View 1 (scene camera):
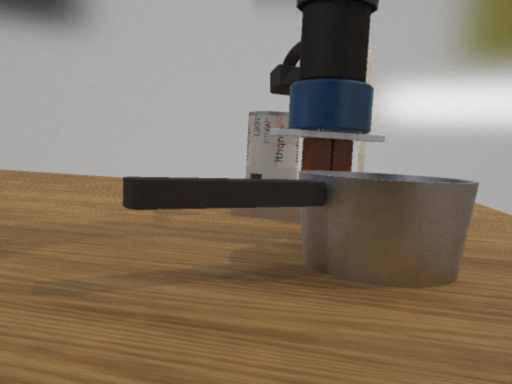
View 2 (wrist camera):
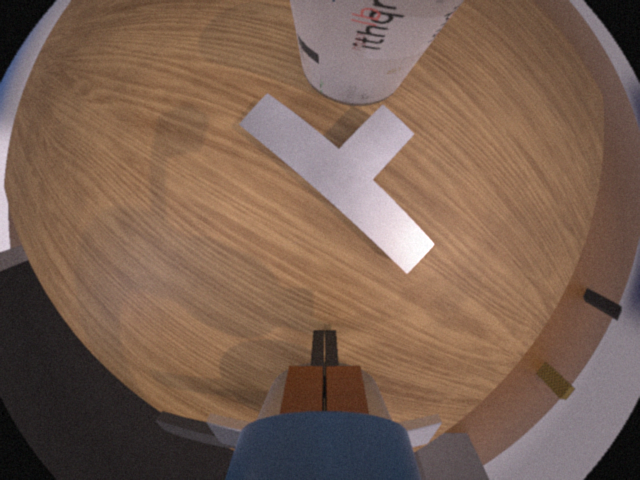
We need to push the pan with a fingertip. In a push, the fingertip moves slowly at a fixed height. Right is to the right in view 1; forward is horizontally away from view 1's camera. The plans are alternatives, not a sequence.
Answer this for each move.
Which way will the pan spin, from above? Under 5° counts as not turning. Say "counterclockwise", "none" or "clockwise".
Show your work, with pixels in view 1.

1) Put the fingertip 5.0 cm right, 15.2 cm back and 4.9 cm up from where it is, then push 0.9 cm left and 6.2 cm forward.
Center of mass: [370, 229]
Path: [478, 199] to [413, 188]
Looking along the push, its line passes 2.2 cm right of the center of mass.
Pushing on the right turns it counterclockwise.
Answer: counterclockwise

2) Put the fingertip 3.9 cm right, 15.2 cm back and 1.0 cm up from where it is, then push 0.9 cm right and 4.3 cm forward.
Center of mass: [370, 229]
Path: [449, 276] to [431, 256]
Looking along the push, its line passes 3.5 cm right of the center of mass.
Pushing on the right turns it counterclockwise.
Answer: counterclockwise

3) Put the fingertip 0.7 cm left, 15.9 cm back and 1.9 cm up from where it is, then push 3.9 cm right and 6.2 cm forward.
Center of mass: [370, 229]
Path: [362, 256] to [398, 235]
Looking along the push, its line passes 2.0 cm right of the center of mass.
Pushing on the right turns it counterclockwise.
Answer: counterclockwise
